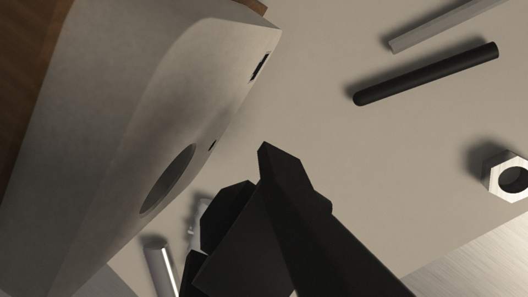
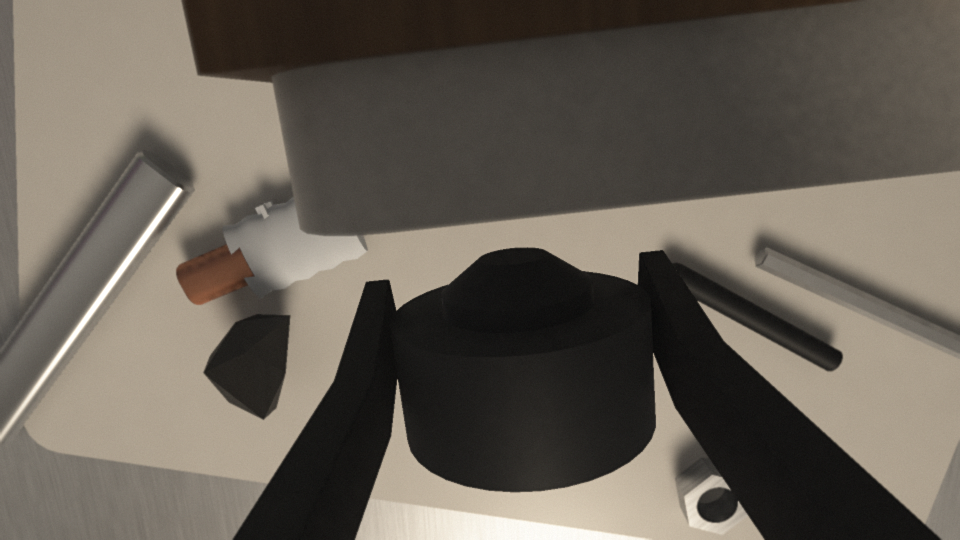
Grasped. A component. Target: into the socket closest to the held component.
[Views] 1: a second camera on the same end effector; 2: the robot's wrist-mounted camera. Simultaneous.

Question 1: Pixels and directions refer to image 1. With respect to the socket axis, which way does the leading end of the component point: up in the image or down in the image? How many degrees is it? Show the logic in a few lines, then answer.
Leading end at (210, 204)
20 mm back along its center line: (260, 237)
If it were straight, that would be at (260, 237)
The difference has a component of 0.0 px up in the image
At about 3.06 px/mm, that's 0.0 / 3.06 = 0.0 mm
Its tail end leans asin(0.0 / 20) = 0° that way
=> 0°
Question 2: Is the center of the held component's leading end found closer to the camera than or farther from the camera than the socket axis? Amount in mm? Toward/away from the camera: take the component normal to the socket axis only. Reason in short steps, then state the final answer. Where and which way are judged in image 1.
Image 1: leading end at (210, 204), socket at (169, 180)
Image 2: leading end at (513, 255), socket at (504, 169)
Let g be the gap along the axis, d the offset away from image 1's camera, and s the offset downward in image 1
s ≈ -1.2 mm
In image 1 it looks 15.8 mm out along the axis: 0.98 g + 0.18 d = 15.8
In image 2 it looks -0.1 mm across the axis (right is positive): -0.58 d - 0.81 s = -0.1
Solving: g = 15.8 mm, d = 1.8 mm
=> 1.8 mm farther
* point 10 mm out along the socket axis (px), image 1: (194, 197)
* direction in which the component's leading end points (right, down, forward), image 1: [-0.83, -0.56, 0.01]
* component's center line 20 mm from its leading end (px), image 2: (523, 358)
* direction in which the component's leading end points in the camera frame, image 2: [-0.11, -0.96, -0.25]
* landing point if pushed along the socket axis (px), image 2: (504, 168)
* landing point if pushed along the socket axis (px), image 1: (172, 177)
